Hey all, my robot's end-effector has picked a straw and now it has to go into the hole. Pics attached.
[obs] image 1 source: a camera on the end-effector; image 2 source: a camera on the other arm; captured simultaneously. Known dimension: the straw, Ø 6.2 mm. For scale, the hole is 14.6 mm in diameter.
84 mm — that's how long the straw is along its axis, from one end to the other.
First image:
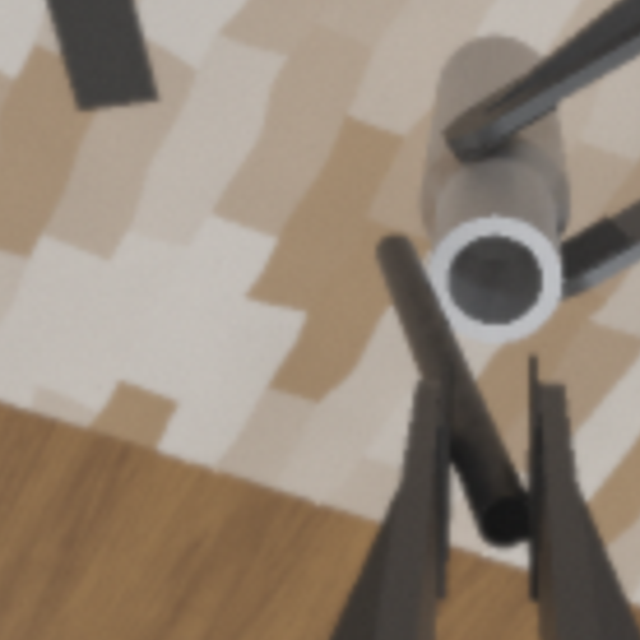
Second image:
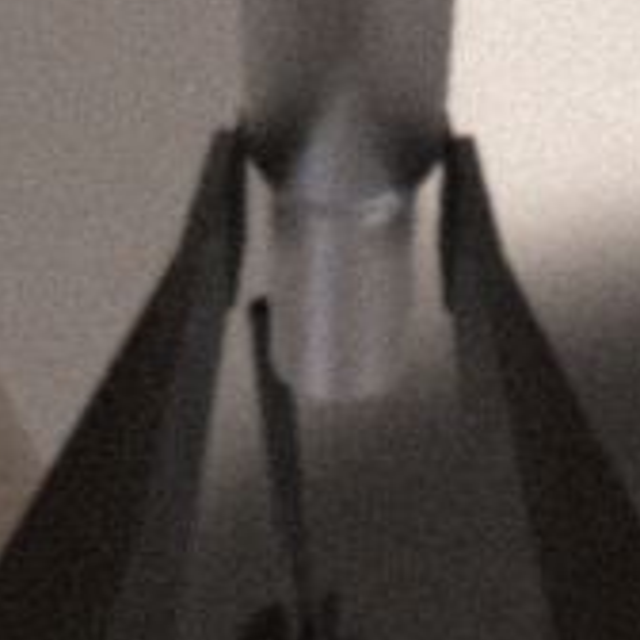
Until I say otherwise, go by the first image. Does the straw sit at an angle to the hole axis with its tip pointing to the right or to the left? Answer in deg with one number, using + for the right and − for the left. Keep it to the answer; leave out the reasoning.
-11
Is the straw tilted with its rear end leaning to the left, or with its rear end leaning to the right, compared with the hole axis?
right
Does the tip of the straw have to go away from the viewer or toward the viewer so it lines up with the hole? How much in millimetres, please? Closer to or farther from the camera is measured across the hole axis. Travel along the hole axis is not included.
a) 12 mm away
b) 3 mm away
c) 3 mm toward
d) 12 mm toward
b
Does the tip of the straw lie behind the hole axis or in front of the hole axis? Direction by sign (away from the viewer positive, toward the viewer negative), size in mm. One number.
-3
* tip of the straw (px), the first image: (395, 253)
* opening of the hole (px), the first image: (495, 280)
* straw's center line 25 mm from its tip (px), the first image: (420, 313)
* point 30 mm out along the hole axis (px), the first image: (494, 358)
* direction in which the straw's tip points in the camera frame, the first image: [-0.20, -0.37, 0.91]
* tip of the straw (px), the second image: (265, 305)
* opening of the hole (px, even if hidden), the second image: (339, 349)
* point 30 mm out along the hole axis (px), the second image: (335, 485)
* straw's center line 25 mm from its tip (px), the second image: (280, 435)
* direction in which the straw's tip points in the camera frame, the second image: [-0.07, -0.92, -0.40]
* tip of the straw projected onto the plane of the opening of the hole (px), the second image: (265, 298)
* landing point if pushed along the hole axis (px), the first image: (395, 249)
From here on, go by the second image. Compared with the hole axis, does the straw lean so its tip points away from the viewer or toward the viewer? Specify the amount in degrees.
10° away
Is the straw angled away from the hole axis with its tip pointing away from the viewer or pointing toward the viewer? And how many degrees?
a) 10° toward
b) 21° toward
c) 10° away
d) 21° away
c
